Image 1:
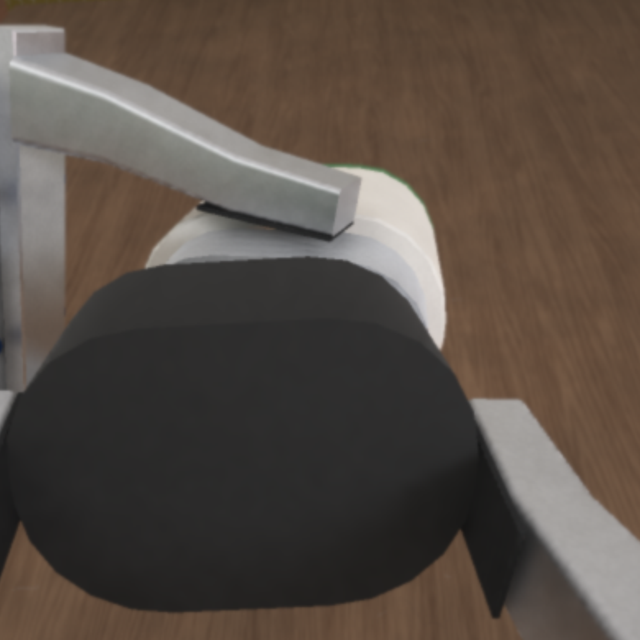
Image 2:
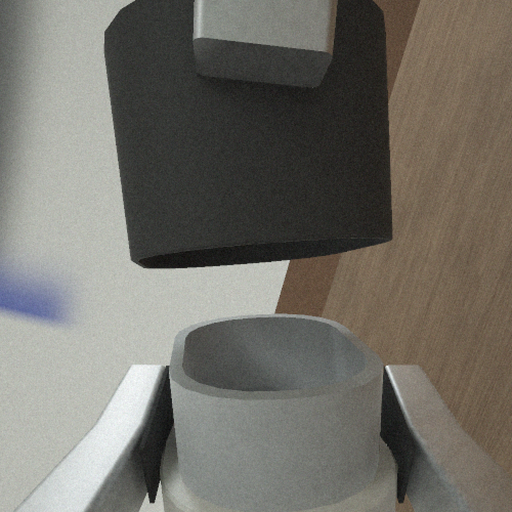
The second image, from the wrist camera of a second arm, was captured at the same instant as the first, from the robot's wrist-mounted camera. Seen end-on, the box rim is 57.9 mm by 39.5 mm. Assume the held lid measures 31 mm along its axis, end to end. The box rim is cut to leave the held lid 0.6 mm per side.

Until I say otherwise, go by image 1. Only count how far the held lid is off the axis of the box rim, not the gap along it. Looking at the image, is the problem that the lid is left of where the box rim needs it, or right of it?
It's left of it.
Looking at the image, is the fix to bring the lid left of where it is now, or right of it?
The fix is to bring it right.
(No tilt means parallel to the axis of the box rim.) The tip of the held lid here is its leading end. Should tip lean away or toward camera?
toward
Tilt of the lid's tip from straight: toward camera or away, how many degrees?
Away, 4.8°
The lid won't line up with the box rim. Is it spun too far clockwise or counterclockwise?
It's spun 3.2° too far counterclockwise.
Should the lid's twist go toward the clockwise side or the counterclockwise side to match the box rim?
clockwise
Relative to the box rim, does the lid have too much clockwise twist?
No.
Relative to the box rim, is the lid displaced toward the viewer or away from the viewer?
Toward the viewer
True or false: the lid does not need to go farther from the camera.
False
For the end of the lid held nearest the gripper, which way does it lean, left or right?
right
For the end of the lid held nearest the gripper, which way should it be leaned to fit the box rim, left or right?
left
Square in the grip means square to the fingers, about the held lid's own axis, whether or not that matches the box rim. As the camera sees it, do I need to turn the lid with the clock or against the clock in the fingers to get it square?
with
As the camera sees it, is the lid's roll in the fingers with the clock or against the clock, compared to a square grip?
against the clock
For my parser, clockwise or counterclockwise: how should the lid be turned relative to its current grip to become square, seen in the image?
clockwise
